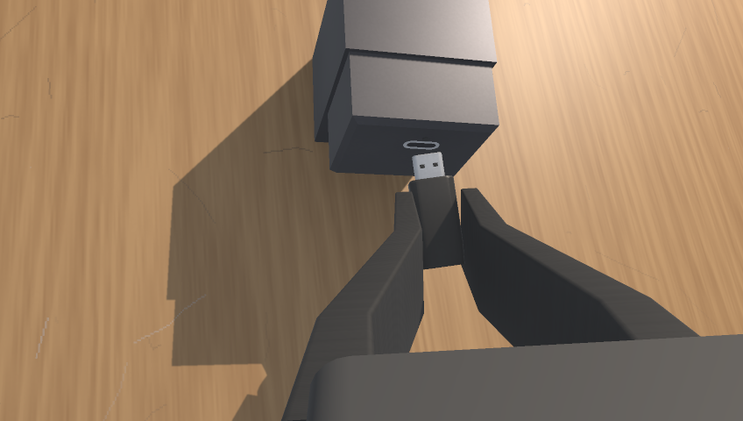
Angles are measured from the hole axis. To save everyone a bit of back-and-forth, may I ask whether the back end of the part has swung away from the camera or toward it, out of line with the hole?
Away

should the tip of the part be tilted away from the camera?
yes

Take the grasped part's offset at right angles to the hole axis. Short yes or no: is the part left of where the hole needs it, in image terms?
No

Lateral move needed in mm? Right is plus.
-1.3 mm

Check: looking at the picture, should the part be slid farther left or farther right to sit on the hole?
Farther left

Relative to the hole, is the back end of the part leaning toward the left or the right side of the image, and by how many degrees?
Toward the right side, 3 degrees

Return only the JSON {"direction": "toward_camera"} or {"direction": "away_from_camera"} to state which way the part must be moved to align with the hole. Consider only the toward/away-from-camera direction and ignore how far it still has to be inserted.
{"direction": "away_from_camera"}

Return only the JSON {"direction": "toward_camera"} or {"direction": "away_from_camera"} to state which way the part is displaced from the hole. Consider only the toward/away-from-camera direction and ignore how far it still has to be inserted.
{"direction": "toward_camera"}

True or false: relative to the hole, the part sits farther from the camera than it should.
False
